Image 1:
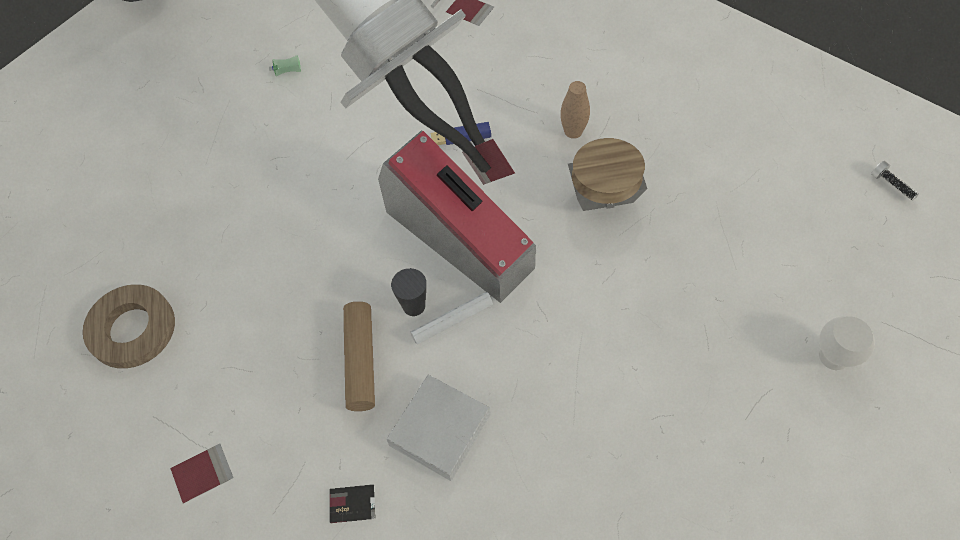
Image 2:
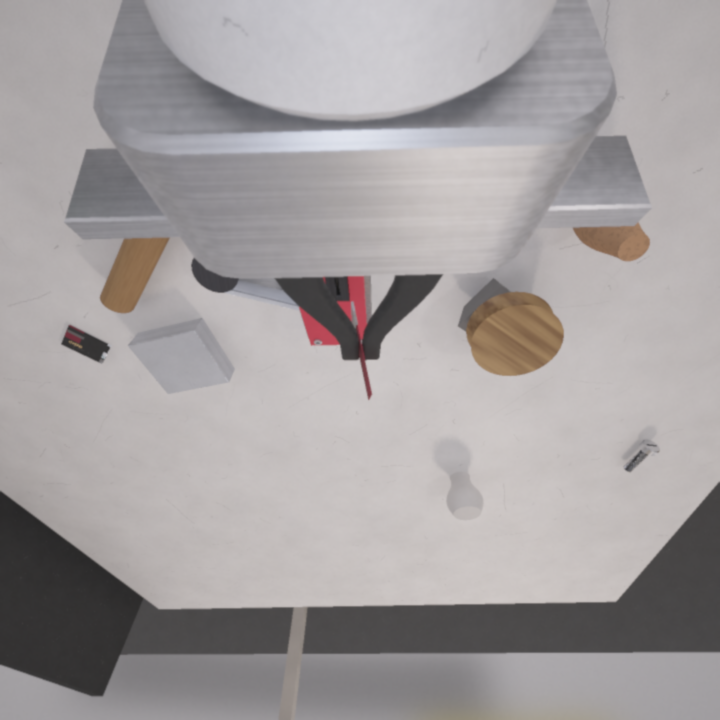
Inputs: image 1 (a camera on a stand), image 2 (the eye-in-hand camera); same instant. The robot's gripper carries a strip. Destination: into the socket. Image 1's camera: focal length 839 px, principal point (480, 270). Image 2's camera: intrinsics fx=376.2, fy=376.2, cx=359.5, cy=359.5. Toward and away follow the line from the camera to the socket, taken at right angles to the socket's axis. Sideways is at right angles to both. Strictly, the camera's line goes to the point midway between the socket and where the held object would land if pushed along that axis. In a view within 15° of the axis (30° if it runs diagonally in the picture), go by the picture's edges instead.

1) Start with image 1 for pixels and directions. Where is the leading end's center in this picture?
(472, 168)
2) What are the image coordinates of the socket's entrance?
(460, 187)
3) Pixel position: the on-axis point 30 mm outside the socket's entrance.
(468, 173)
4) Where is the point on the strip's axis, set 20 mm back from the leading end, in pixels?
(488, 162)
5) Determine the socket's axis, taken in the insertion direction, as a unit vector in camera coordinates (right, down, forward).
[-0.22, 0.25, 0.94]
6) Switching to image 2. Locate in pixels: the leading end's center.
(352, 312)
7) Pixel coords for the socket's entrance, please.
(335, 276)
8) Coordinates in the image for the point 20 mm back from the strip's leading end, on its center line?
(361, 355)
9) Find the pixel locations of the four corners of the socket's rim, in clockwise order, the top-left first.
(330, 253), (333, 252), (340, 295), (337, 296)
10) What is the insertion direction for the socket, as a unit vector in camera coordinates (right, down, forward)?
[0.01, -0.87, 0.49]
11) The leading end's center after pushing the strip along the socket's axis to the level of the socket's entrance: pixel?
(353, 273)
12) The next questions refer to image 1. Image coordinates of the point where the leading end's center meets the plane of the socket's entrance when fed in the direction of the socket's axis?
(466, 179)
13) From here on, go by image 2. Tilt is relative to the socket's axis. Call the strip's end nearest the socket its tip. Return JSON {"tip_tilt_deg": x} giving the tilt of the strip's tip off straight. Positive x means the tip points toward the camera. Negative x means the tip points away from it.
{"tip_tilt_deg": 19}
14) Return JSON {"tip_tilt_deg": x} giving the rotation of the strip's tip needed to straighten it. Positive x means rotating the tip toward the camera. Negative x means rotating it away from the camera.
{"tip_tilt_deg": -19}
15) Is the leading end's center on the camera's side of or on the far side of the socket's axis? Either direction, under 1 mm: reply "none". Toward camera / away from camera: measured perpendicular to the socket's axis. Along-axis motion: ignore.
Camera's side
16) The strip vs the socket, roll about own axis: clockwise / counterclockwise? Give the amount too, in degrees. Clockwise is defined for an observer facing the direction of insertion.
2° clockwise
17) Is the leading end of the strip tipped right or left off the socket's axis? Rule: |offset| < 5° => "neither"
Left
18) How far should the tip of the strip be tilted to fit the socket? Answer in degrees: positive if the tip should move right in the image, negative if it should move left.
+13°
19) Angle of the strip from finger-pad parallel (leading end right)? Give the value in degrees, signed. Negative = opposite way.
-10
